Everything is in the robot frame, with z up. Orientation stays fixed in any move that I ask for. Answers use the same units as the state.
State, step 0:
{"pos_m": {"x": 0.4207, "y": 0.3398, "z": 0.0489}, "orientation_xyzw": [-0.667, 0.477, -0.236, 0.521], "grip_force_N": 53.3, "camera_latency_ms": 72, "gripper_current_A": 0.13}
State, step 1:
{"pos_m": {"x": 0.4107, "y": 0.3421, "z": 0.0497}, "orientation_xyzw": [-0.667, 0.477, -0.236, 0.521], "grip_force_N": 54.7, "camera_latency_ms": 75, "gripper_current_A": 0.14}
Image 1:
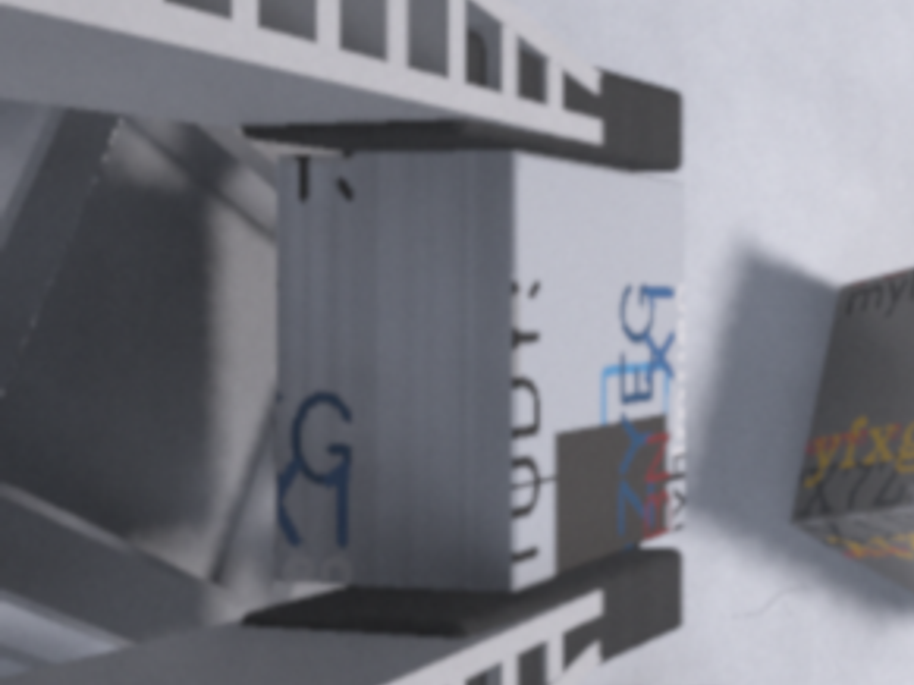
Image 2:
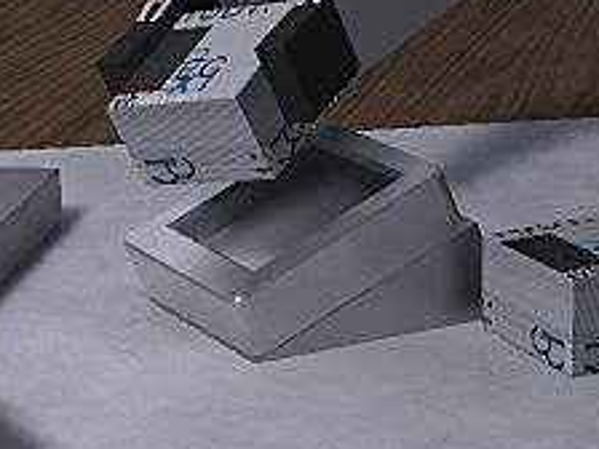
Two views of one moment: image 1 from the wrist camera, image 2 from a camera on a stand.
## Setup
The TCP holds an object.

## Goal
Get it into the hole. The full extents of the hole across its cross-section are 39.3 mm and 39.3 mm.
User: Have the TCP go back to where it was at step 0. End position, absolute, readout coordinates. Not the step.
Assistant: {"x": 0.4207, "y": 0.3398, "z": 0.0489}
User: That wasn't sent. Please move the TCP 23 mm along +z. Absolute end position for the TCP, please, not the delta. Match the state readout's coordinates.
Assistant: {"x": 0.4107, "y": 0.3421, "z": 0.0727}
